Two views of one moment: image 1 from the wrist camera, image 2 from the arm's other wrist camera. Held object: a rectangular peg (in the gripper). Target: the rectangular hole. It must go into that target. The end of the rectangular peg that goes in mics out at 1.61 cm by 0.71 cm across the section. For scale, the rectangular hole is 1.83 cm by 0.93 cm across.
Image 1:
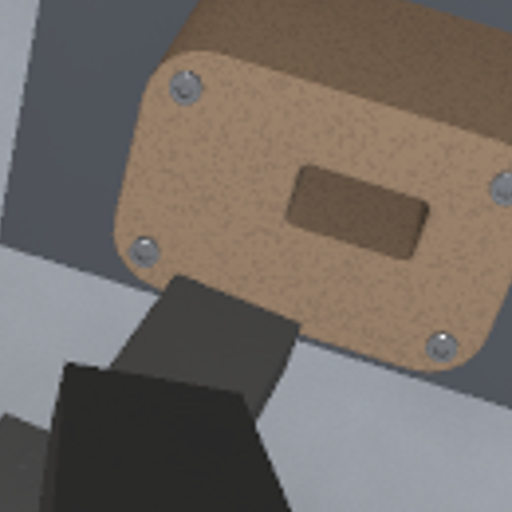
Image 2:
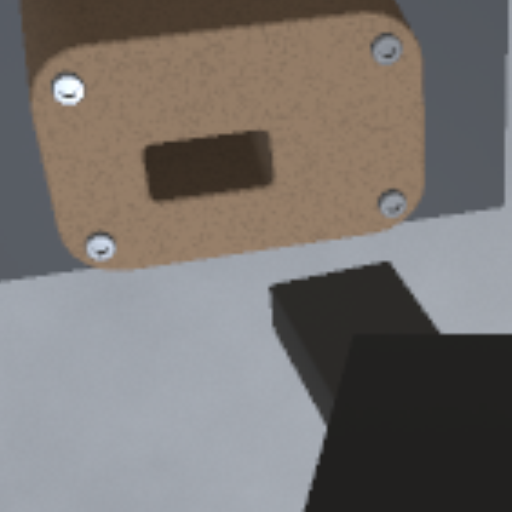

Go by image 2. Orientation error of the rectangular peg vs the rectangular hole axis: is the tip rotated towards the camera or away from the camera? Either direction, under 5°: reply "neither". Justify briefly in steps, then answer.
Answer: Tip at (330, 293)
10 mm back along its center line: (355, 333)
If it were straight, that would be at (346, 339)
The difference has a component of 2.8 px towards the camera
At about 6.42 px/mm, that's 2.8 / 6.42 = 0.4 mm
Its back end leans asin(0.4 / 10) = 2° that way, so its tip points away from the camera
Answer: neither
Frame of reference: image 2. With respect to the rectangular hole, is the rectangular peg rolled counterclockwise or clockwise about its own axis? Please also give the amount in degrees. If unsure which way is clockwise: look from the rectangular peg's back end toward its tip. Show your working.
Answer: Across its tip, its midline runs from (273, 305) to (385, 281)
Matched to the rectangular hole, that would run from (273, 306) to (385, 281)
So it's rolled about 1° clockwise
Answer: Clockwise, 1°
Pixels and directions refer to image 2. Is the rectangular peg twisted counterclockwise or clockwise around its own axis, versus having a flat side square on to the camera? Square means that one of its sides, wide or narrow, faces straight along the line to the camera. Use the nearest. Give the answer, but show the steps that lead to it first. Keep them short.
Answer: Across its tip, its midline runs from (273, 305) to (385, 281)
Square to the camera, that would run from (280, 324) to (380, 262)
So it's rolled about 24° clockwise
Answer: Clockwise
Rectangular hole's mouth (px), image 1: (356, 214)
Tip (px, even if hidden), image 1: (232, 319)
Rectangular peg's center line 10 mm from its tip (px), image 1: (205, 362)
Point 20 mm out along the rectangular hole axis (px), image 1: (336, 282)
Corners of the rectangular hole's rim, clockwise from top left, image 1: (301, 163), (431, 205), (409, 264), (282, 224)
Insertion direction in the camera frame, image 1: [0.24, -0.59, 0.77]
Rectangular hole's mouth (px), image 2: (210, 166)
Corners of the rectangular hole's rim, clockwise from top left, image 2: (141, 146), (269, 129), (275, 186), (151, 203)
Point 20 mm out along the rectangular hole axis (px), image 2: (230, 240)
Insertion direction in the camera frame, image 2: [-0.26, -0.65, 0.71]
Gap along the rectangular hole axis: 35.9 mm
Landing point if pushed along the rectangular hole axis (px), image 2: (281, 156)
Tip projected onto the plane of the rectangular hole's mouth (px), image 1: (281, 192)
